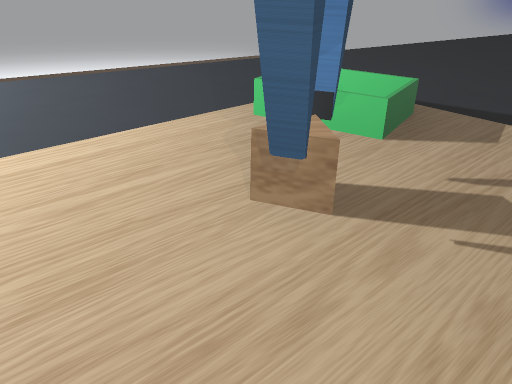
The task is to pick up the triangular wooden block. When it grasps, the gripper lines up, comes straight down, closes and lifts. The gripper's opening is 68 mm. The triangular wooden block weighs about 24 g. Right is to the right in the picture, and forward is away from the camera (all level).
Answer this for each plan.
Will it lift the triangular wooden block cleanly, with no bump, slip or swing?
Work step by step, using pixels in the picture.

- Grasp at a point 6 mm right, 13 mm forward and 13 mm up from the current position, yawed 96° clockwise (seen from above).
Open fingertips: [260, 98] and [375, 114]
Their height above the table: 49 mm
Way in: clear.
Between the pads: nothing. They close 6 mm short of it.
Answer: No
